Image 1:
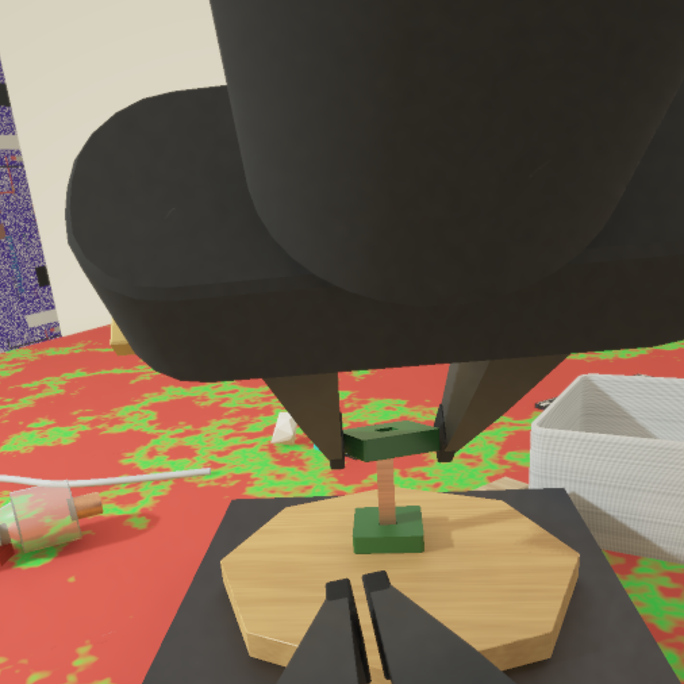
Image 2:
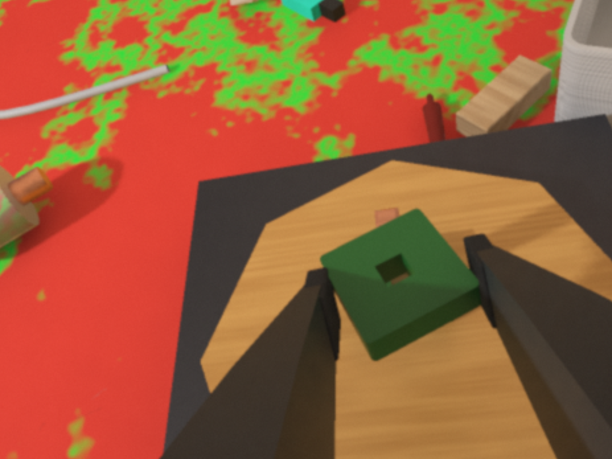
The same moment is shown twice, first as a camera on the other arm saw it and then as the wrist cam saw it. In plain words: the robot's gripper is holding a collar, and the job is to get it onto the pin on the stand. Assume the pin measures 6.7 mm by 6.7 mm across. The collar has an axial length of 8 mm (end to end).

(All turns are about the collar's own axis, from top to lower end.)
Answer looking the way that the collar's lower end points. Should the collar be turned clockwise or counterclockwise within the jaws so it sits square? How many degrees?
Clockwise, 18°

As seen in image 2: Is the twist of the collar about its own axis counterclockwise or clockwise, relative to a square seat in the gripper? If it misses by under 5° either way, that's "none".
Counterclockwise
